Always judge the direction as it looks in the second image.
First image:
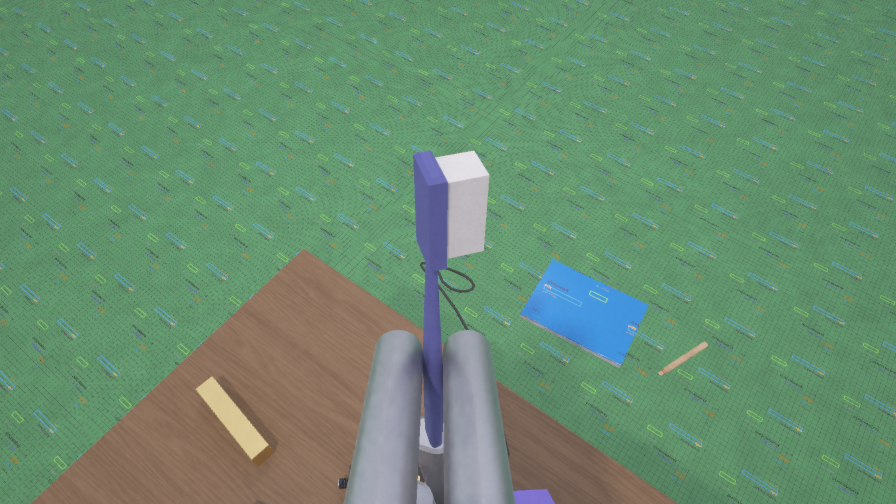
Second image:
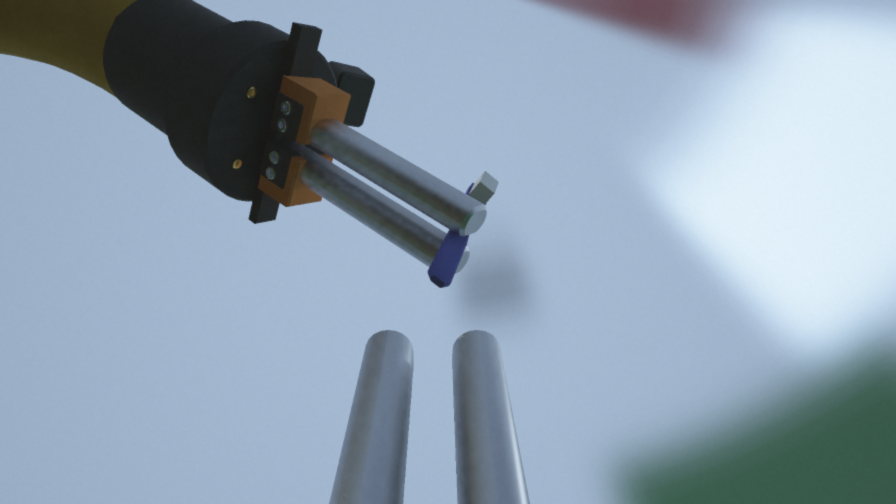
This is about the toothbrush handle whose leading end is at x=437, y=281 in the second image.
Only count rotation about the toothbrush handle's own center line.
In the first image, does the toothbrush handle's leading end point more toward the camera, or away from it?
Away

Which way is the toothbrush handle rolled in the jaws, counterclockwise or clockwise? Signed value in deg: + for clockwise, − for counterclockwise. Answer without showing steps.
17.3
